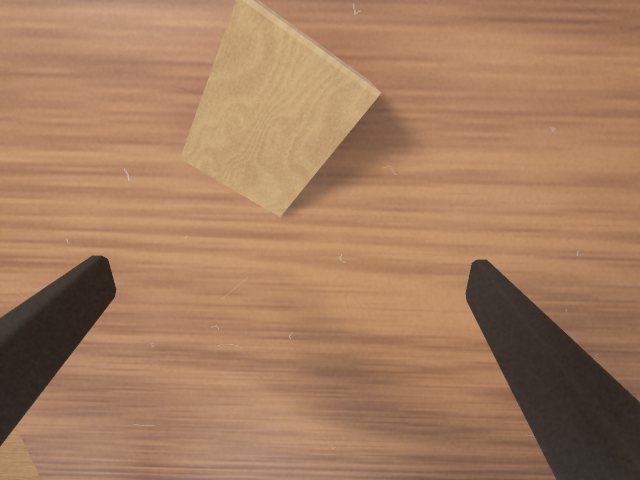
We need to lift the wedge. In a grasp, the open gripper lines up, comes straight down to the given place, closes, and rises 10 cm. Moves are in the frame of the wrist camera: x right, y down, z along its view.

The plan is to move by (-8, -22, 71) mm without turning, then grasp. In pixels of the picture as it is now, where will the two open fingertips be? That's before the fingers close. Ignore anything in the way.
(170, 216) and (396, 218)

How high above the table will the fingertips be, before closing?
16 mm

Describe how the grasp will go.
The fingers miss it, and close on air.

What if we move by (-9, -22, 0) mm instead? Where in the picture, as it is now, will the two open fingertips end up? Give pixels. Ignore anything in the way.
(83, 202) and (440, 205)

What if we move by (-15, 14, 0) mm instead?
(64, 320) and (420, 325)
